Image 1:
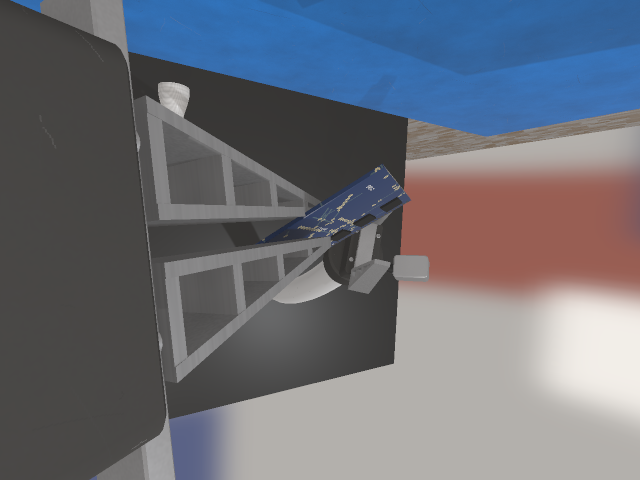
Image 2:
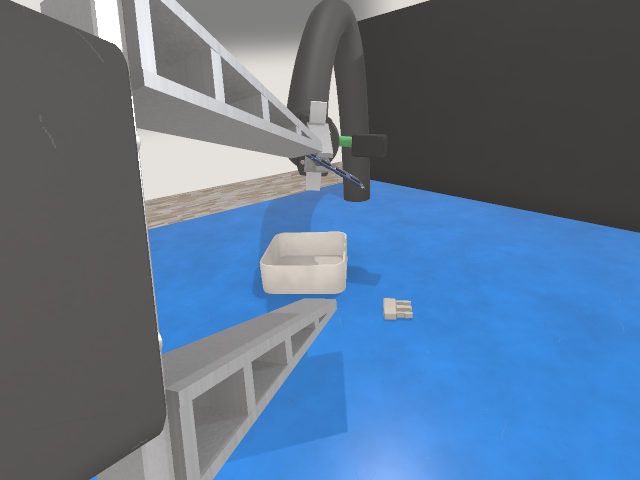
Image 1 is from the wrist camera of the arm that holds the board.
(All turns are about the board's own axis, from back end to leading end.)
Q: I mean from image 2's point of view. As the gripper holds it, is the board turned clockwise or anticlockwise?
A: Clockwise
